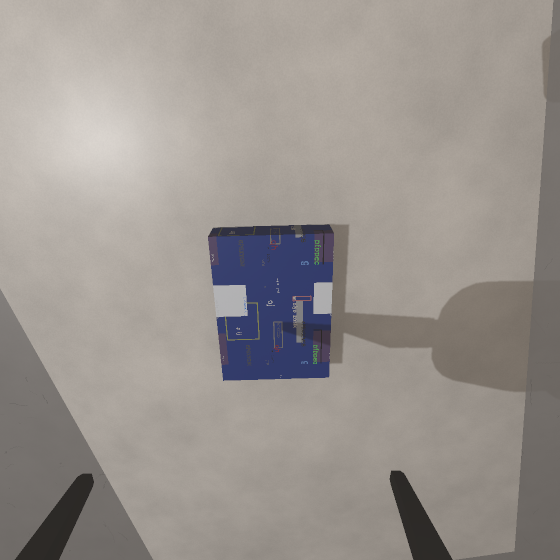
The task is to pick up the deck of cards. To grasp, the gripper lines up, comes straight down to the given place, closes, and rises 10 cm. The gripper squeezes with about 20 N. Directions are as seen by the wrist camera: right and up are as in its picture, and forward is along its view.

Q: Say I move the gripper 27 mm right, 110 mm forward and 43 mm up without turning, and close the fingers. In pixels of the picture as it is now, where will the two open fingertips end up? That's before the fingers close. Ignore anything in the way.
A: [229, 309] and [380, 309]

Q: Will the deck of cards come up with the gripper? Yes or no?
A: No

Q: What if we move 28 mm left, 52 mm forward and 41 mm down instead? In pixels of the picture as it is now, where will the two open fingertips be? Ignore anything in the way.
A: [90, 507] and [295, 504]

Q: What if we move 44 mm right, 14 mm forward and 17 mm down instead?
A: [241, 505] and [505, 502]

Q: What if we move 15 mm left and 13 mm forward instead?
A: [68, 457] and [336, 455]

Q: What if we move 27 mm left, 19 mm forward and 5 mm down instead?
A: [44, 463] and [299, 461]

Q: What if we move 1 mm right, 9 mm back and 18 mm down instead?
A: [80, 557] and [403, 553]

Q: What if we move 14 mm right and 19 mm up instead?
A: [136, 415] and [433, 413]

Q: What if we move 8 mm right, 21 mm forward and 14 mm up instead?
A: [145, 409] and [395, 407]

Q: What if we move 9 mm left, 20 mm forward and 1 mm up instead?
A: [95, 444] and [348, 441]
